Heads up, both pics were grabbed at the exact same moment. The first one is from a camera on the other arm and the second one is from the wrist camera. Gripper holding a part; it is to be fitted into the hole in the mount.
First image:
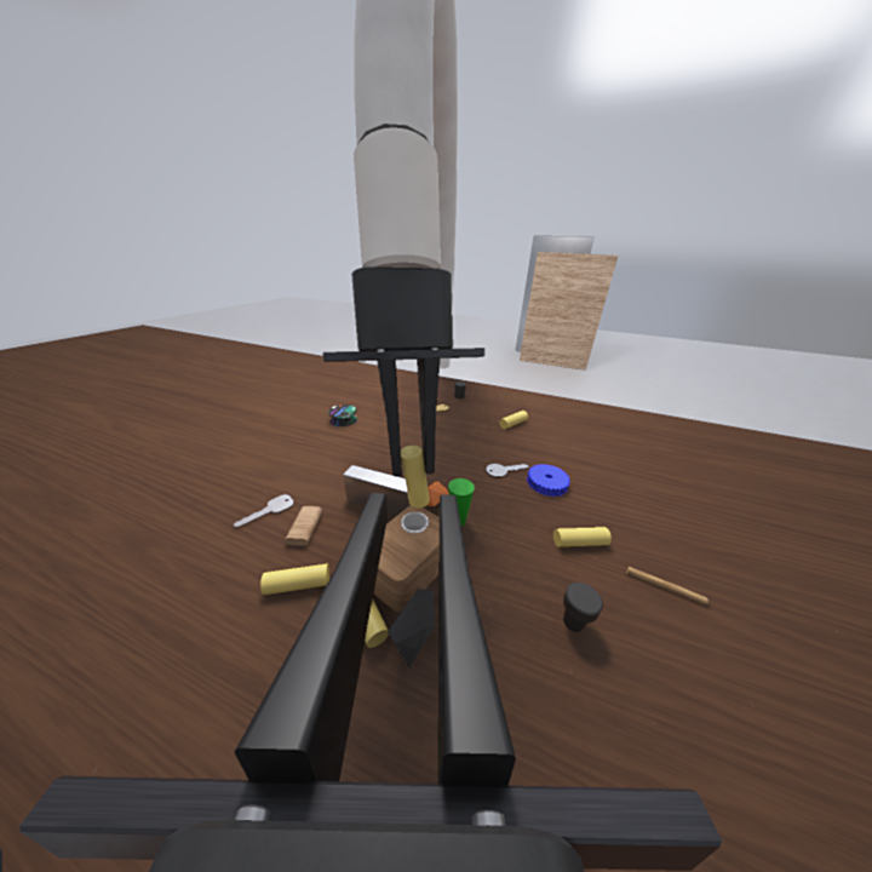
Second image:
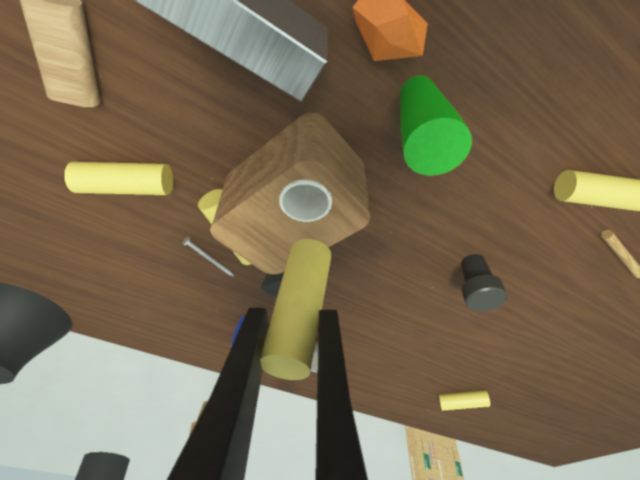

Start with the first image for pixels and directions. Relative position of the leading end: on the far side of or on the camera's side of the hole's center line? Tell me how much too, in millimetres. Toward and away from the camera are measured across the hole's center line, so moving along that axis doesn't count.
3.0 mm to the camera's side
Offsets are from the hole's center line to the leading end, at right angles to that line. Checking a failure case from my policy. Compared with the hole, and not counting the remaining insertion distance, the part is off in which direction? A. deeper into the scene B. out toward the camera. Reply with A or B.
B
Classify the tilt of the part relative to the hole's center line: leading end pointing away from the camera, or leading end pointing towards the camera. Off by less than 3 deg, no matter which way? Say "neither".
neither
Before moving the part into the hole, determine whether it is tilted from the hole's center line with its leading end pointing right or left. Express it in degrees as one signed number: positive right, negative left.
8
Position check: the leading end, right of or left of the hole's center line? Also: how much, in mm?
3.7 mm right
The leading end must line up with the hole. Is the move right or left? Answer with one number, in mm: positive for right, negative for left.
-3.7
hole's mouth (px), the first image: (414, 521)
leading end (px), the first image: (419, 500)
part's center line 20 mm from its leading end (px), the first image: (415, 481)
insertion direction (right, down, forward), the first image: [-0.03, 0.85, 0.52]
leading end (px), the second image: (311, 253)
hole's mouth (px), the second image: (305, 202)
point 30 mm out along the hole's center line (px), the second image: (302, 255)
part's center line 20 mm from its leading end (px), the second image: (301, 295)
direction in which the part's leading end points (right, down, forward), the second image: [0.15, -0.71, 0.69]
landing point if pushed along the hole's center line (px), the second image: (312, 209)
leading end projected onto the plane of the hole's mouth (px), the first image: (419, 524)
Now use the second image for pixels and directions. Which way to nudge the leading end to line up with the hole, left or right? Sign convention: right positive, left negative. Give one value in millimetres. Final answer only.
-3.3
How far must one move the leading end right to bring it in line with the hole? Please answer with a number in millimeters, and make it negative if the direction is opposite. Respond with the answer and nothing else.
-3.3
